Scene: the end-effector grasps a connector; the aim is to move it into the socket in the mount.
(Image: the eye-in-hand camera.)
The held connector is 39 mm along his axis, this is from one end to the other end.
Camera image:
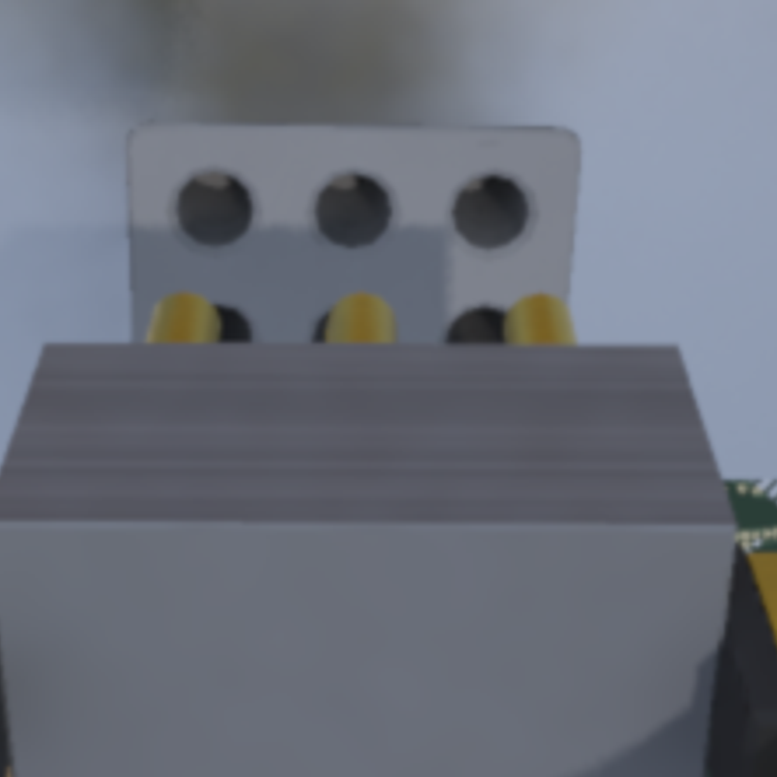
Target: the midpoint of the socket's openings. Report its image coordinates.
(351, 279)
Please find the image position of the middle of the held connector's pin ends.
(361, 404)
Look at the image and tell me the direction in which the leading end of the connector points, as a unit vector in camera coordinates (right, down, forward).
[0.01, -0.53, 0.85]
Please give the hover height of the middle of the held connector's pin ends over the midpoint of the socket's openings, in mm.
38.1 mm
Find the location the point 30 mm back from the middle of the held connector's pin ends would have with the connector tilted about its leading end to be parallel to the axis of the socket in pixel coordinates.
(387, 624)
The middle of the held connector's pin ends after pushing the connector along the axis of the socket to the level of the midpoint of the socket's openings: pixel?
(340, 223)
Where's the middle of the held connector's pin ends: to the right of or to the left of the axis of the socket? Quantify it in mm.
left, 0.4 mm
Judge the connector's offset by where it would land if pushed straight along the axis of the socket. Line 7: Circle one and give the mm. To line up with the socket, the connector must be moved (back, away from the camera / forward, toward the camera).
Back, away from the camera, 5.2 mm
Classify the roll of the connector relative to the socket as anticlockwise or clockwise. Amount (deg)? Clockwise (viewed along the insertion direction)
anticlockwise, 1 deg
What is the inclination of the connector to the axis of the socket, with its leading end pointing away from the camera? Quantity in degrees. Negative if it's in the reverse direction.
-1
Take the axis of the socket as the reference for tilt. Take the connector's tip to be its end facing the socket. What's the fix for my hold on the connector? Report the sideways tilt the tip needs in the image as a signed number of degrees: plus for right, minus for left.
-3°
